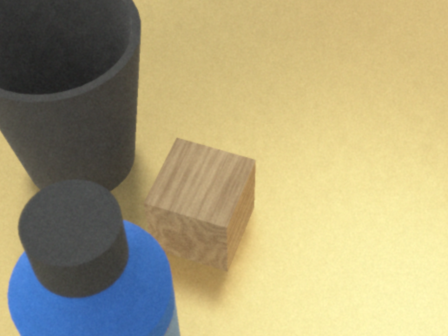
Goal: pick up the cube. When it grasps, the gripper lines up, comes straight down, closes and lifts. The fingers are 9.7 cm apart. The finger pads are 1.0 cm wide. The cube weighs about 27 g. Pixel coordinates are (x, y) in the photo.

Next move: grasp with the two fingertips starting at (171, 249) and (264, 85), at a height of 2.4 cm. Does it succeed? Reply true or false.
true
